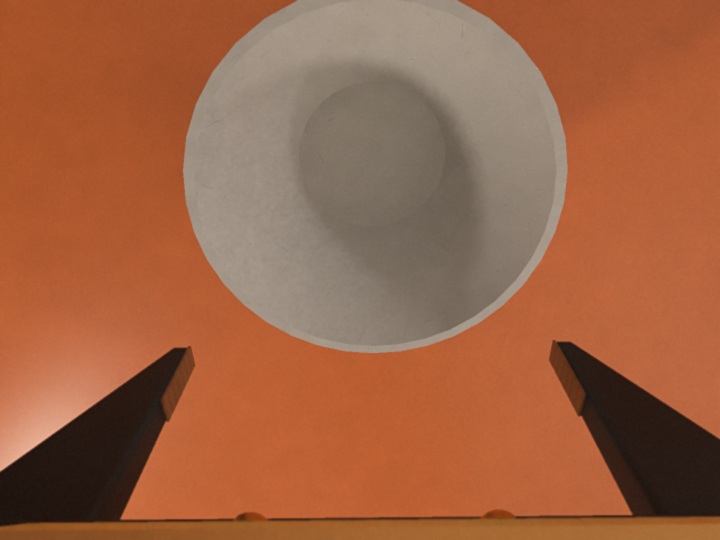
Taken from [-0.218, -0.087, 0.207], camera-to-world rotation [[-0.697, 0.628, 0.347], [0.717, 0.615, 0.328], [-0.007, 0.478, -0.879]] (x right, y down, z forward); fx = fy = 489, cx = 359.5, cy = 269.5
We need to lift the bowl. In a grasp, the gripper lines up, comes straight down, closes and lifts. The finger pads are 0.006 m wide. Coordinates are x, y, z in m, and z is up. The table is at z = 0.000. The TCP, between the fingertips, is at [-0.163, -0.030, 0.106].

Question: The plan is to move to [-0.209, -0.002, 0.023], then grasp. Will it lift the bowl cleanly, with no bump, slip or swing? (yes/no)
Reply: no

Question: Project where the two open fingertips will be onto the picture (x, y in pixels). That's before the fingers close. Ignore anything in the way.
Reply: [384, 195] and [619, 190]

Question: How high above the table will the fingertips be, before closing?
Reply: 0.023 m
